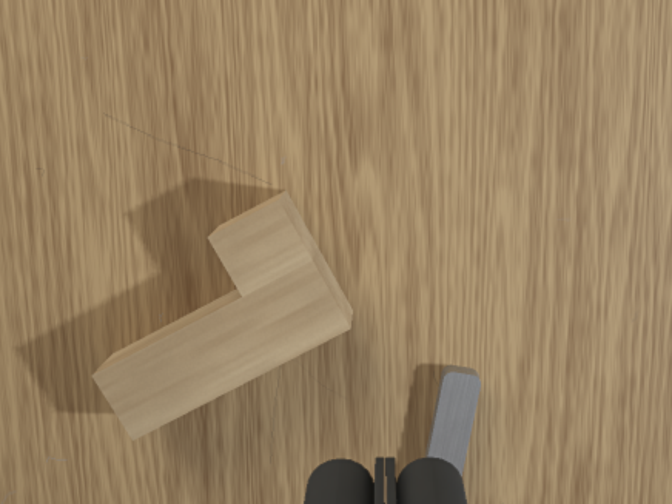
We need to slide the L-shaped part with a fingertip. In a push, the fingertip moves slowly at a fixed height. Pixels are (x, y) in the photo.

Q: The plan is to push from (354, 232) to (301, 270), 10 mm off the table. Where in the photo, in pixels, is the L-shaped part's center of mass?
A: (234, 321)

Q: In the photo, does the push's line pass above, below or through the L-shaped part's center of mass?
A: Through it

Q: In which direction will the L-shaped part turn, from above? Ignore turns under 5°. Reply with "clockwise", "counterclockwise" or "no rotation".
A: no rotation
